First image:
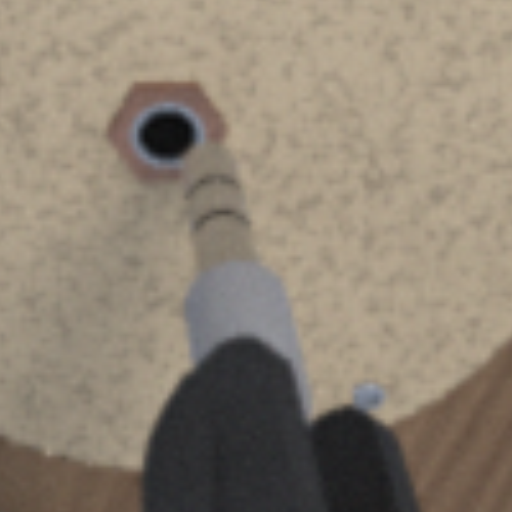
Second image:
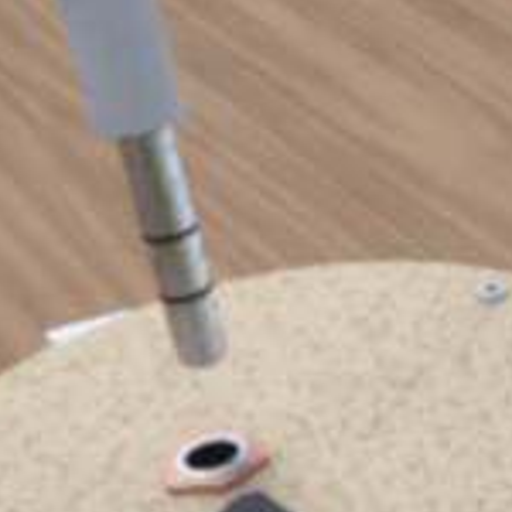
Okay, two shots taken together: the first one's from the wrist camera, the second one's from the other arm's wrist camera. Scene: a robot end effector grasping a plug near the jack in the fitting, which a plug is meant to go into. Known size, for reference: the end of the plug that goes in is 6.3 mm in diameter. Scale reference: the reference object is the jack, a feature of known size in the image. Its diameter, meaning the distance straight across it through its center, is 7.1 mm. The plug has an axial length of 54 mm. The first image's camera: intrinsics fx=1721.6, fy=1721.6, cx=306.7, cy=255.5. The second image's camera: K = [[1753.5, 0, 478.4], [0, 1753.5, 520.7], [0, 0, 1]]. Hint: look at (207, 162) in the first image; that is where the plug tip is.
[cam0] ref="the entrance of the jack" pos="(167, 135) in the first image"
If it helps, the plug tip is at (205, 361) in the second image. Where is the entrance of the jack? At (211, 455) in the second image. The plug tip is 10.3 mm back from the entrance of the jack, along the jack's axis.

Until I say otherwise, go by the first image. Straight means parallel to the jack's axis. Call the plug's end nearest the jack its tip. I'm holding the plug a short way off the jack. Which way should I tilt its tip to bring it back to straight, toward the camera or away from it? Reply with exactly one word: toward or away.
toward

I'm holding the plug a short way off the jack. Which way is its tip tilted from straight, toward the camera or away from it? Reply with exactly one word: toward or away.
away

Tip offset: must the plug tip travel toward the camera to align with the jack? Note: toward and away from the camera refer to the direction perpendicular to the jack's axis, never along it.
no

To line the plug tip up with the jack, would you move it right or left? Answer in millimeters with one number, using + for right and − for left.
-4.4

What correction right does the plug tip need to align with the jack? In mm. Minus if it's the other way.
-4.4

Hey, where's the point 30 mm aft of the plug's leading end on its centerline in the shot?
(235, 305)

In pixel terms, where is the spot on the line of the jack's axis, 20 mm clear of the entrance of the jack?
(172, 226)

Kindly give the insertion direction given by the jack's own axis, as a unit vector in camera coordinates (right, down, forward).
[-0.10, -0.56, 0.83]

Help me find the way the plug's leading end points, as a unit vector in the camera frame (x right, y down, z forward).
[-0.14, -0.52, 0.84]

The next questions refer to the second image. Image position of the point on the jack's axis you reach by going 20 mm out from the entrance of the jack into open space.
(168, 310)

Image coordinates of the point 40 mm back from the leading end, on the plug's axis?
(115, 31)

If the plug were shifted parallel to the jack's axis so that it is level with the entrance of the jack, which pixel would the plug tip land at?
(226, 433)

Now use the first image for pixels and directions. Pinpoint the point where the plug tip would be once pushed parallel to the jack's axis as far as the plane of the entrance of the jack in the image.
(203, 118)
